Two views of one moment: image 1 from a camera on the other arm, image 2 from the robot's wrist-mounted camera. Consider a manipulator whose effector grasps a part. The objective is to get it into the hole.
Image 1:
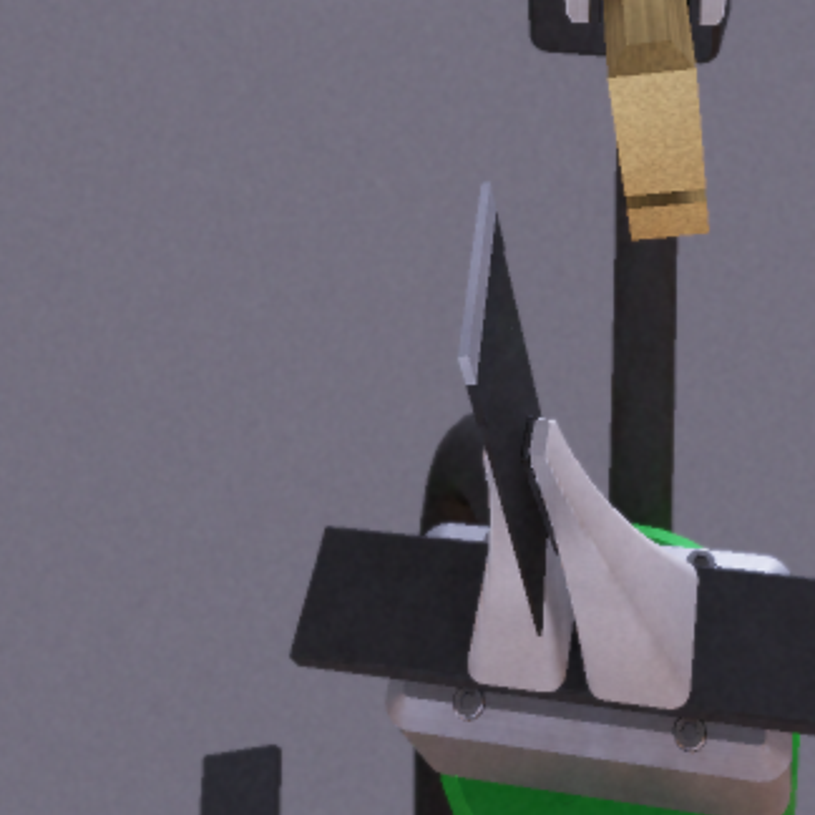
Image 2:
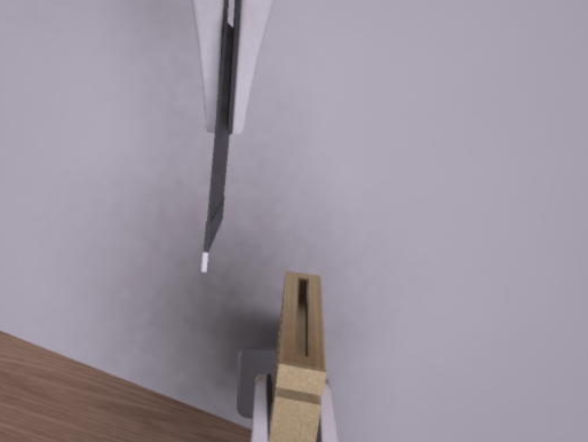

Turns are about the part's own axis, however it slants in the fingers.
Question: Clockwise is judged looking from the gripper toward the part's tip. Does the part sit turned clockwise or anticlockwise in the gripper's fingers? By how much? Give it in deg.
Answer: Clockwise, 8 degrees
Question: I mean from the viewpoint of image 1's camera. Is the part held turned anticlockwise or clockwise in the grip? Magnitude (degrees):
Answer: Anticlockwise, 8 degrees
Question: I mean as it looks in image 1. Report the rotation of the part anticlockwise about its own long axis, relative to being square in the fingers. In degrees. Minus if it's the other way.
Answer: 8
